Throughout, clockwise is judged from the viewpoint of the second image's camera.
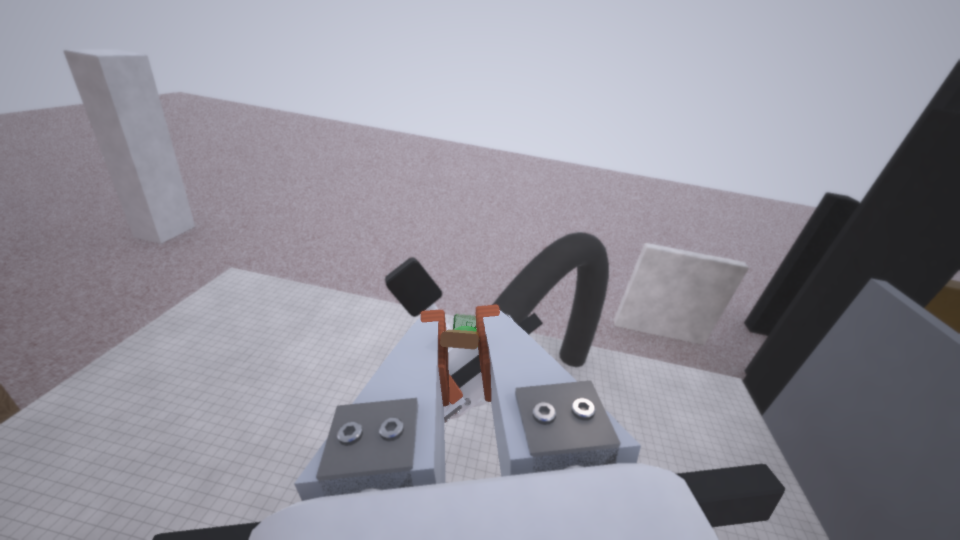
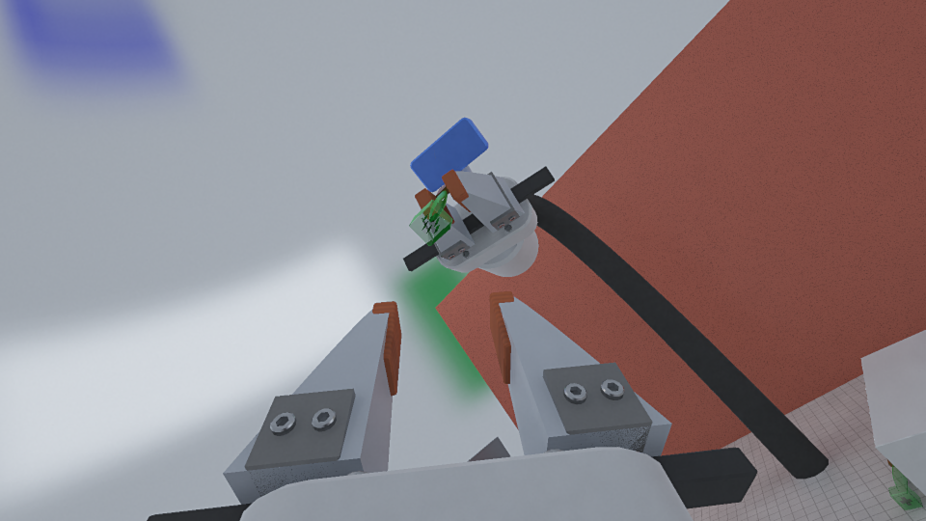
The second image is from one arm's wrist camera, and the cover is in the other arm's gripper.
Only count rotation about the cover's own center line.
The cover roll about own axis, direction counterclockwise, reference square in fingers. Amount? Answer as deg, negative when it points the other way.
+10
